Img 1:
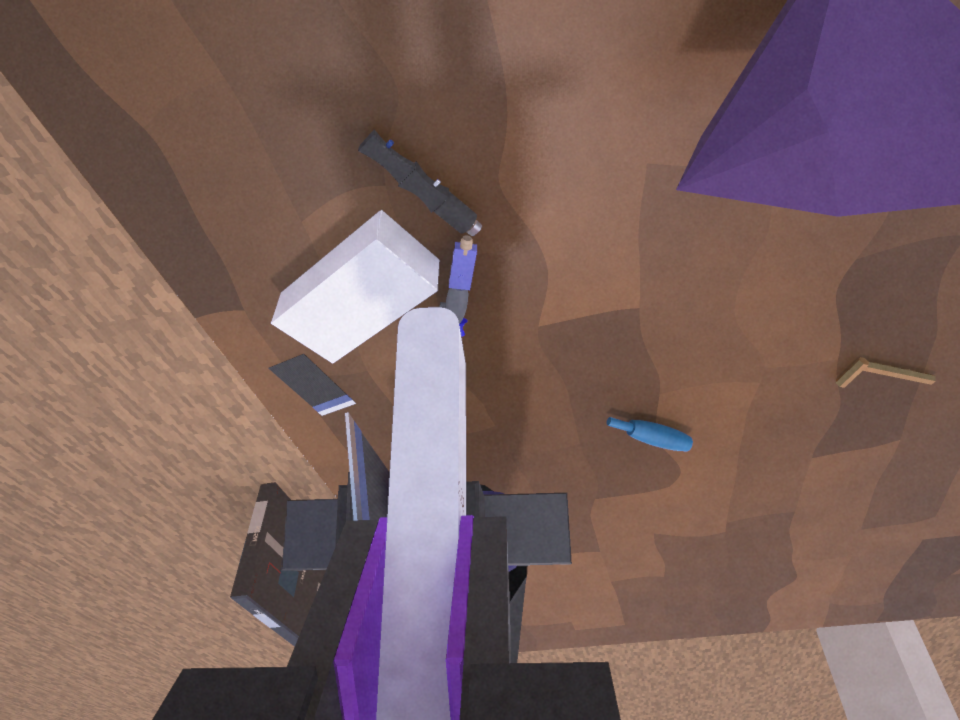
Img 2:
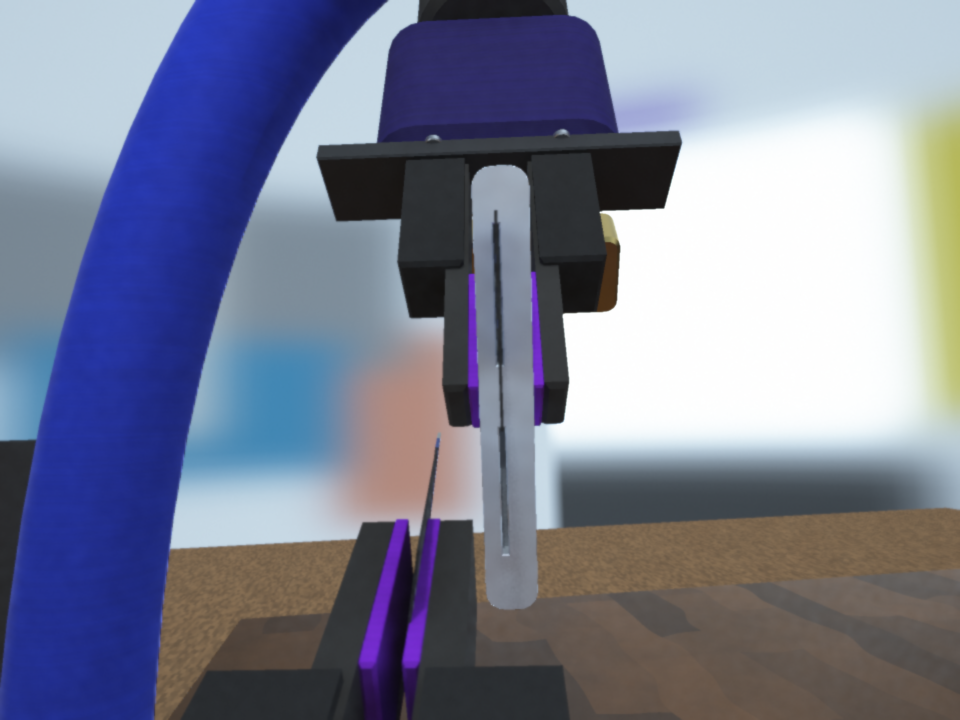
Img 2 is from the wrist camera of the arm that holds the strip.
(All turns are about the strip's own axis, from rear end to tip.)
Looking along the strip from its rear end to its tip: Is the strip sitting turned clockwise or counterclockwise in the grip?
clockwise

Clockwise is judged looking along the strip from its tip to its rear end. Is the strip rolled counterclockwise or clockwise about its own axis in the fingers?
counterclockwise

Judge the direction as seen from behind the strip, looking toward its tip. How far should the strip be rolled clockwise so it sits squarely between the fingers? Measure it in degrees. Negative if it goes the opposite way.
-9
